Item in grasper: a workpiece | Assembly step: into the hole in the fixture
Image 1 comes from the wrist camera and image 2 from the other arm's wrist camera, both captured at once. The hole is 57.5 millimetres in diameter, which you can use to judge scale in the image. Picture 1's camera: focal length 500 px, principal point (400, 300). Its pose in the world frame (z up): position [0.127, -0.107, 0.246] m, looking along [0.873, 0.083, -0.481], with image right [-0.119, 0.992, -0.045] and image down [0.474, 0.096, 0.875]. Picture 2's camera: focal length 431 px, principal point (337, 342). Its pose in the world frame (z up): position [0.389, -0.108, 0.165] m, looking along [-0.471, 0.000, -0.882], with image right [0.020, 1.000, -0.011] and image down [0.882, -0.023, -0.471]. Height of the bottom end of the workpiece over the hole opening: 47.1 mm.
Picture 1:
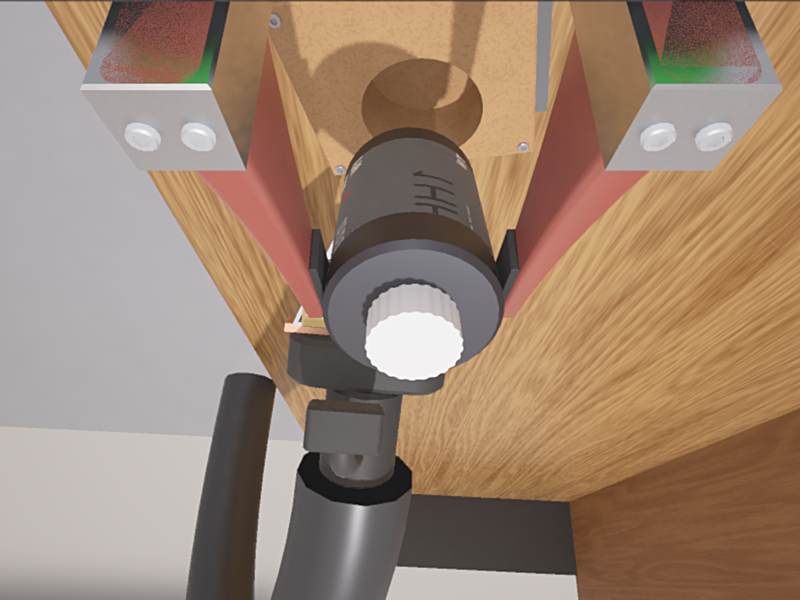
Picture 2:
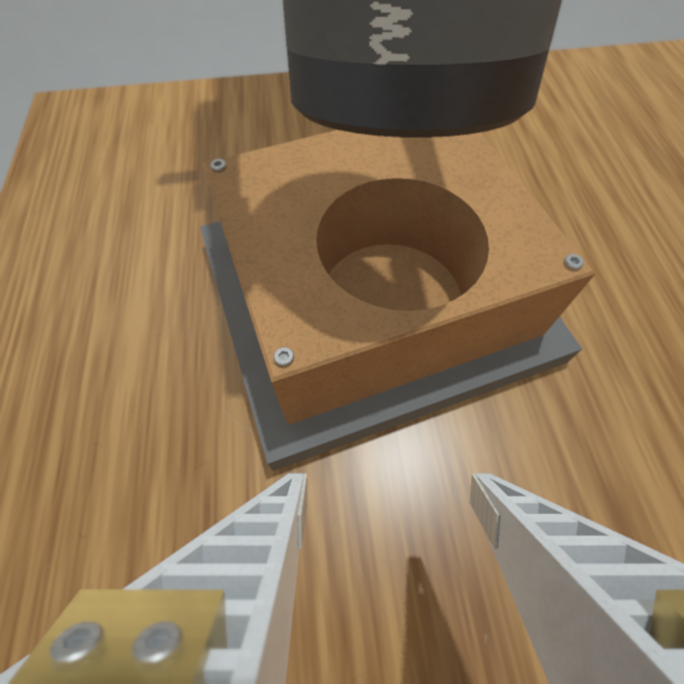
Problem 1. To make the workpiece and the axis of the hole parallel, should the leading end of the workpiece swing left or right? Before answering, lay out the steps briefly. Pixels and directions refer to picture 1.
Leading end at (409, 189)
50 mm back along its center line: (411, 257)
If it were straight, that would be at (404, 290)
The difference has a component of 5.6 px right
At about 2.72 px/mm, that's 5.6 / 2.72 = 2.1 mm
Its tail end leans asin(2.1 / 50) = 2° that way, so its leading end points left
=> Right

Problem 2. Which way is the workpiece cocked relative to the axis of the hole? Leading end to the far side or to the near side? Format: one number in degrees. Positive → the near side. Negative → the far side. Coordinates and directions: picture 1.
-21
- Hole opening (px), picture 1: (421, 113)
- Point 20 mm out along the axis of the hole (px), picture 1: (420, 143)
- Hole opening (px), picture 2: (402, 238)
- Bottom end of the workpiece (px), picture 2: (408, 105)
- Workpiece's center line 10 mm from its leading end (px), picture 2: (412, 54)
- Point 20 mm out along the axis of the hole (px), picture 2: (410, 191)
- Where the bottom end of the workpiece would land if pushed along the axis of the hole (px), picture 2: (389, 239)
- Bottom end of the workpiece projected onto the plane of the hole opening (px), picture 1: (412, 112)
